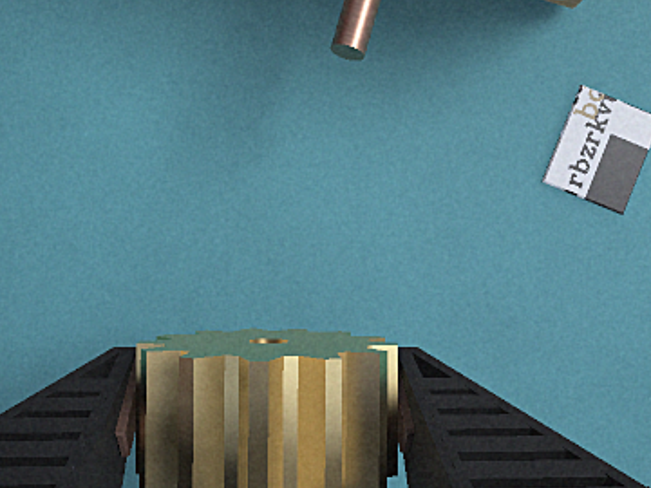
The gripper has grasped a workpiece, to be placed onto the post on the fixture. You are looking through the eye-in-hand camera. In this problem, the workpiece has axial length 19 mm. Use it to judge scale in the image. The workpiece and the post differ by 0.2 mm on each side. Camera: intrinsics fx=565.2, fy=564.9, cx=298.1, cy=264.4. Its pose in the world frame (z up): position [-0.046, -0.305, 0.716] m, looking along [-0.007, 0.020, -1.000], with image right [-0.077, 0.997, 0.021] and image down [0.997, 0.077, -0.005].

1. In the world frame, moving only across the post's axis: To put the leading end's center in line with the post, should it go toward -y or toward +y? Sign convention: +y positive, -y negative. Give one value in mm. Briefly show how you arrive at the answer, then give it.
Move to the right ≈ -0.6 mm, along [0.20, 0.98, 0.00]
Move further from the camera ≈ 3.6 mm, along [0.00, 0.00, -1.00]
y: -0.6 × 0.98 + 3.6 × 0.0 = -0.6 mm
Answer: -0.6
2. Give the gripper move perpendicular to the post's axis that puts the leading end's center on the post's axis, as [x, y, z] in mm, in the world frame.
[-0.1, -0.6, -3.6]
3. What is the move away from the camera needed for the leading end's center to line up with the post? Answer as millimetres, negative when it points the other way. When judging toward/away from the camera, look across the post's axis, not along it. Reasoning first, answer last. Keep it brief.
Leading end at (268, 341), post at (347, 52)
Gap along the axis ≈ 46.6 mm
Pushed straight on, it lands at (353, 44)
Its miss has a component of 9.5 px nearer to the camera
Scale that way ≈ 2.61 px/mm
Offset = 9.5 / 2.61 = 3.6 mm
Answer: 3.6
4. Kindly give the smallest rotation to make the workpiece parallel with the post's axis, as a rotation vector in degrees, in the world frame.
[0, 0, -16]
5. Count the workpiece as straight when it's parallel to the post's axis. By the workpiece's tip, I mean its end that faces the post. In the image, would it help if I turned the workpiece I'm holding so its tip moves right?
Yes
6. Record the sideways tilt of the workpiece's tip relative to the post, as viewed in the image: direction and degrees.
Left, 16°
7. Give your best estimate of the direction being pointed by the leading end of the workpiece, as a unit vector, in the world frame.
[-1.00, -0.07, -0.01]
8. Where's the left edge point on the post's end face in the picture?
(330, 47)
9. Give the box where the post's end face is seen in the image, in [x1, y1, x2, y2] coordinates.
[330, 44, 364, 60]
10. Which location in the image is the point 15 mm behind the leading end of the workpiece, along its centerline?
(267, 441)
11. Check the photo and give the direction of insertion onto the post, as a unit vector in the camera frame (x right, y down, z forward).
[0.28, -0.96, 0.01]
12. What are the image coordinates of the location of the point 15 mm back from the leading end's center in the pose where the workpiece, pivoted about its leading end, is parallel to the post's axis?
(240, 437)
